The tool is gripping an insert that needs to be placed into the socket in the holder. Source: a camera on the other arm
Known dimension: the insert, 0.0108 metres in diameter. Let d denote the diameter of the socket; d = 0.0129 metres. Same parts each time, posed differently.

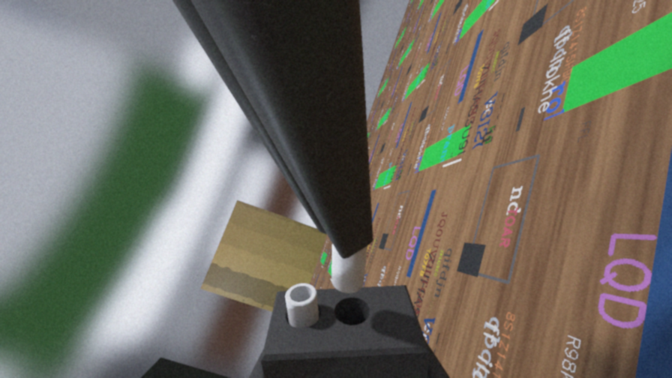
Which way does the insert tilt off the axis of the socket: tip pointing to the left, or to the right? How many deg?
left, 4°
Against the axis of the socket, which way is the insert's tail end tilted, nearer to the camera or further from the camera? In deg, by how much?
nearer, 7°
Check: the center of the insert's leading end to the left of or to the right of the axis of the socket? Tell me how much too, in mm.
left, 1.0 mm
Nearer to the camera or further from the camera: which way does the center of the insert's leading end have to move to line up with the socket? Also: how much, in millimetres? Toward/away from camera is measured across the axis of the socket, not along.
further, 1.6 mm
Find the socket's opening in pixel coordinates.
(351, 310)
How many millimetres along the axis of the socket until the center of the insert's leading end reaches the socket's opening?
15.3 mm

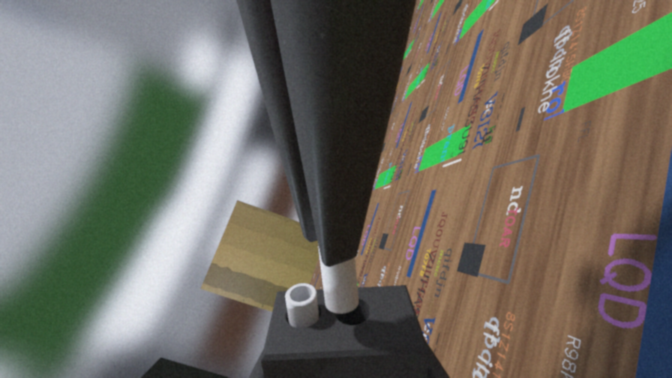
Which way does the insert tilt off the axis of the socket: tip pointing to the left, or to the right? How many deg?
right, 3°
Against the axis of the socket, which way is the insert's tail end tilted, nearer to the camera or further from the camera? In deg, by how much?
further, 7°
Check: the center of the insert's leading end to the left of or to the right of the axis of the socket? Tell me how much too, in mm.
left, 3.3 mm
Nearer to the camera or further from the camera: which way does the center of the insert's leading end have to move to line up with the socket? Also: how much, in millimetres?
further, 7.0 mm
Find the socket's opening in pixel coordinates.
(351, 310)
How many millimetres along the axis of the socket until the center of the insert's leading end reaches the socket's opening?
11.2 mm

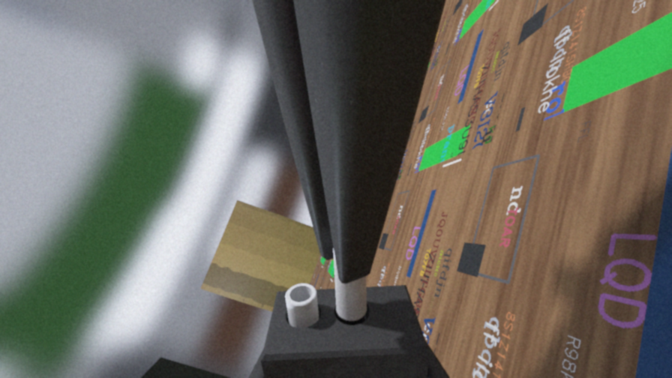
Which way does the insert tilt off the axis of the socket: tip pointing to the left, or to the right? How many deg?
left, 1°
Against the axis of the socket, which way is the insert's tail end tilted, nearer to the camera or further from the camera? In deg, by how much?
0°
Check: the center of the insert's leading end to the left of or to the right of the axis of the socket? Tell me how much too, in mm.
left, 0.2 mm
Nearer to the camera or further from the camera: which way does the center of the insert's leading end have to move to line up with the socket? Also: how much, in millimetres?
nearer, 0.4 mm
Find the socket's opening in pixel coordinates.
(351, 310)
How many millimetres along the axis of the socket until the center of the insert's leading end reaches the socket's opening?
0.6 mm

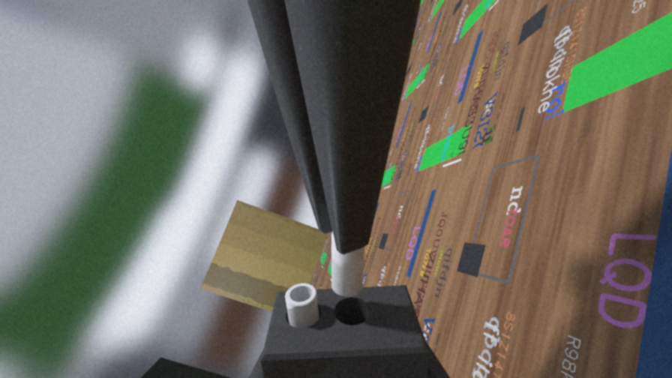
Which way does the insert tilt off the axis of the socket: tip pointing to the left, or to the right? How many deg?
left, 3°
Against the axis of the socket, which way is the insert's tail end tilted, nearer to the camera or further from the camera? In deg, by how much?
further, 2°
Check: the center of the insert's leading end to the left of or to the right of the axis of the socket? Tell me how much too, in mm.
left, 1.4 mm
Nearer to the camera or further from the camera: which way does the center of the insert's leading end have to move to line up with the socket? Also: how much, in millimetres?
nearer, 1.0 mm
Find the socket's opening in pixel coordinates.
(351, 310)
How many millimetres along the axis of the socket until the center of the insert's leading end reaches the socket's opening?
10.5 mm

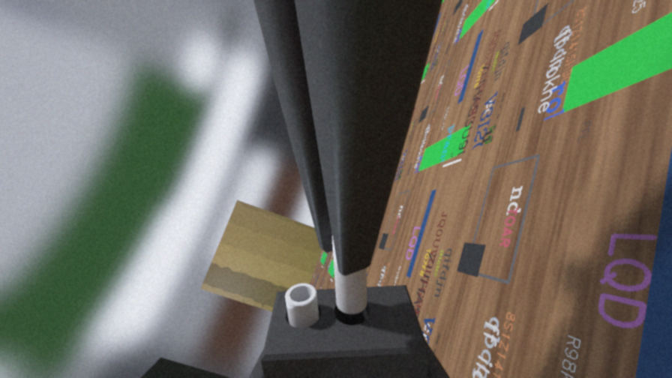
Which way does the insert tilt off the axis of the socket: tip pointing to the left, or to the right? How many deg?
0°
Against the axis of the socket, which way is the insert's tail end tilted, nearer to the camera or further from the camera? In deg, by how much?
0°
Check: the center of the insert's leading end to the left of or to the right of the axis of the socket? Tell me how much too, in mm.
0.0 mm
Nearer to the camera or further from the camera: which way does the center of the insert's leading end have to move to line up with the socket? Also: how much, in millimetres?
0.0 mm
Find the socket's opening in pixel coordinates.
(351, 310)
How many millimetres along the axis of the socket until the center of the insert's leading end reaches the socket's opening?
4.0 mm

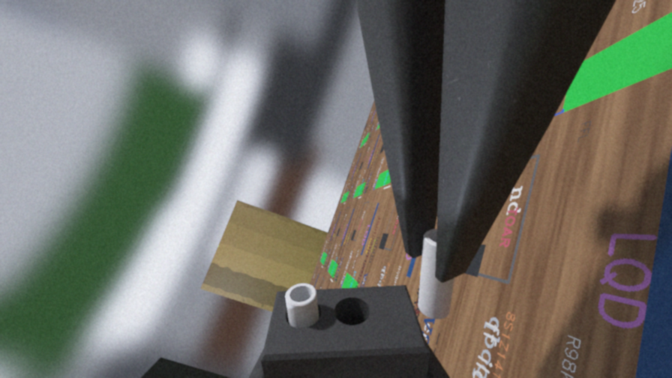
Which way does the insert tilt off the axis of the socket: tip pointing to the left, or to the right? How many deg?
0°
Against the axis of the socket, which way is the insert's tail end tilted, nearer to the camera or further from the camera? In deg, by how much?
0°
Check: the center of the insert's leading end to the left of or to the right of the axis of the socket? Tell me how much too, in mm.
right, 28.6 mm
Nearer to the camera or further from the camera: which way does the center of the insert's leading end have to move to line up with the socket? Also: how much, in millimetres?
nearer, 6.2 mm
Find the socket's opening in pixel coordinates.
(351, 310)
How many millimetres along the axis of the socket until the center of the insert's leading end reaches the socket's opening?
0.2 mm

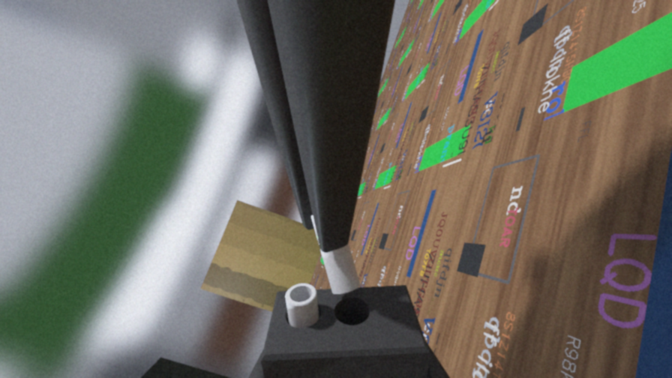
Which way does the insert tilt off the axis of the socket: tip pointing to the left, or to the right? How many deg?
right, 14°
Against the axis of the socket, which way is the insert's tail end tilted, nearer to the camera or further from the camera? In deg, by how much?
further, 27°
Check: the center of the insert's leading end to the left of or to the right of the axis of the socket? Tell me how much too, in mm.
left, 1.7 mm
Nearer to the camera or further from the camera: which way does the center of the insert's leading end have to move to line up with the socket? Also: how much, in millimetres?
nearer, 5.2 mm
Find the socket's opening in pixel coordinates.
(351, 310)
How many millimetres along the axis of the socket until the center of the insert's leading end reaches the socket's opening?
5.5 mm

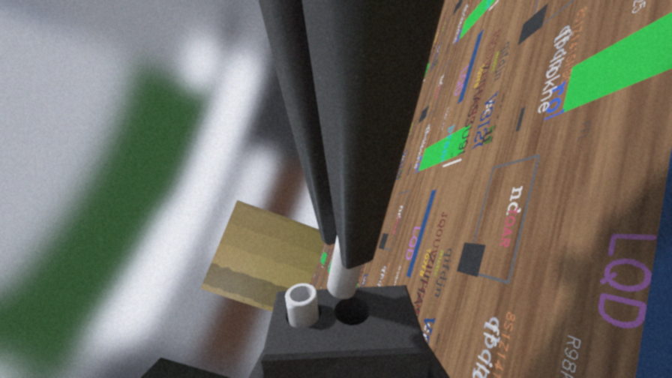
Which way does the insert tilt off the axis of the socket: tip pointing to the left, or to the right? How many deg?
left, 11°
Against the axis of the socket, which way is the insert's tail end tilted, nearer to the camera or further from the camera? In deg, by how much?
nearer, 9°
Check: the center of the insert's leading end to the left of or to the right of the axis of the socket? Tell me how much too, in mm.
left, 3.4 mm
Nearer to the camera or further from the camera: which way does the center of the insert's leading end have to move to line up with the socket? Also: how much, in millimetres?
nearer, 6.8 mm
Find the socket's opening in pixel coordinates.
(351, 310)
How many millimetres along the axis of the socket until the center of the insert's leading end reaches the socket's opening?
5.0 mm
